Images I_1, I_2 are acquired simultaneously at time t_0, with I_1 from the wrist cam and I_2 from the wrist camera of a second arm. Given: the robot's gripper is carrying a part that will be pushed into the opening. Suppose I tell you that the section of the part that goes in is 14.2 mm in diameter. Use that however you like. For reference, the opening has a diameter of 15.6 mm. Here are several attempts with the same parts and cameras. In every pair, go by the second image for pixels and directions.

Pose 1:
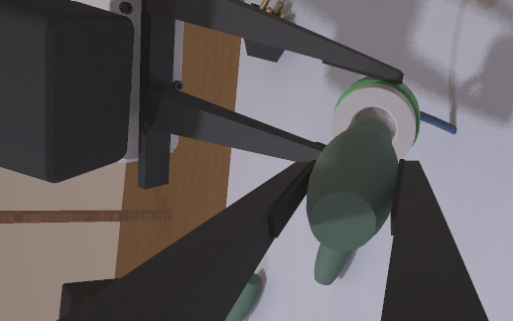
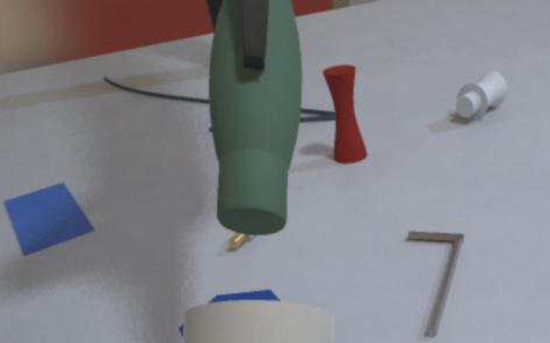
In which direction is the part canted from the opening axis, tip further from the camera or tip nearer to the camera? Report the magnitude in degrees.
Nearer, 2°
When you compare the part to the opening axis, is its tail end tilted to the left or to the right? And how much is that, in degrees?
Right, 1°
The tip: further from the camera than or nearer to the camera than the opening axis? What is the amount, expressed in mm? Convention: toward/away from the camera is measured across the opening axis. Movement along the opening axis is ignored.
Further, 1 mm
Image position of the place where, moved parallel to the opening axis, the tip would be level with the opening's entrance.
(251, 318)

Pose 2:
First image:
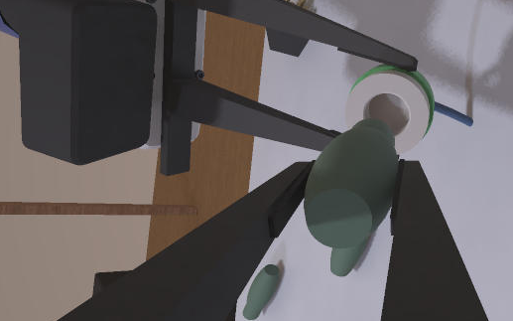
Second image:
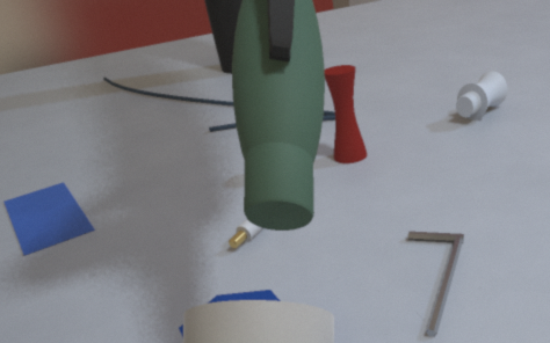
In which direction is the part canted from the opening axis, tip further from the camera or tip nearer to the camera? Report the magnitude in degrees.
Nearer, 3°
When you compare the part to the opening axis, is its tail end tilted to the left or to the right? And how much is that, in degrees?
0°
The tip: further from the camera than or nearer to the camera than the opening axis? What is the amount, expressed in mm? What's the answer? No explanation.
Nearer, 2 mm
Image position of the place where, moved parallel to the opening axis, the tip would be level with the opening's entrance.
(279, 316)

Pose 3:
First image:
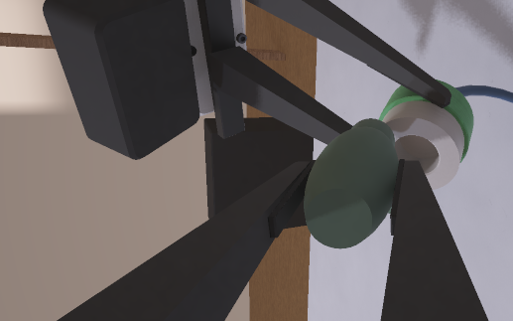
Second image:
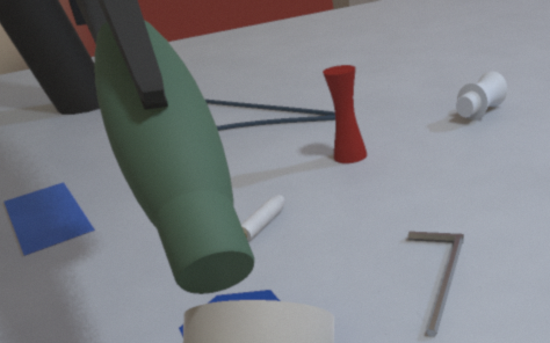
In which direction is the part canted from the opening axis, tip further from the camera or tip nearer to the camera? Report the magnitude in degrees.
Nearer, 13°
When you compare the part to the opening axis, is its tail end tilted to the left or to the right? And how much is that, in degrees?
Left, 19°
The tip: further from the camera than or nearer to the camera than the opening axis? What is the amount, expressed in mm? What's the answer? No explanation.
Nearer, 12 mm
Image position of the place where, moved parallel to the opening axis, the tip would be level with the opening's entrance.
(216, 302)

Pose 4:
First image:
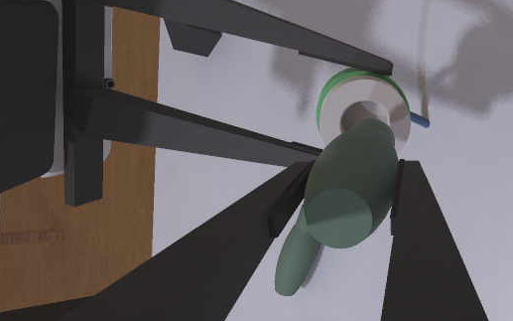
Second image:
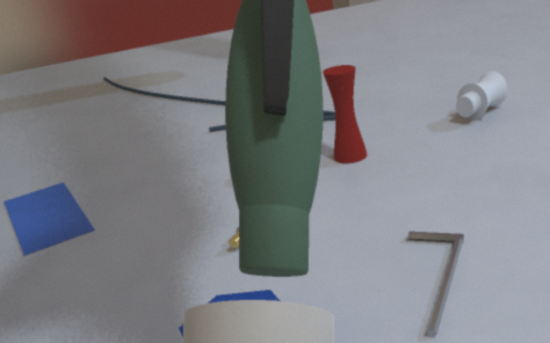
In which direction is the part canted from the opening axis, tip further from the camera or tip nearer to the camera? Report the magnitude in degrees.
Further, 10°
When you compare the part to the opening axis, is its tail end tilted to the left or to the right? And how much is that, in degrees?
0°
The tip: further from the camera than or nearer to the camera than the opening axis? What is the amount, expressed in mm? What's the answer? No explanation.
Further, 1 mm
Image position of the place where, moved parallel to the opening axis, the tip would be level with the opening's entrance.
(274, 319)
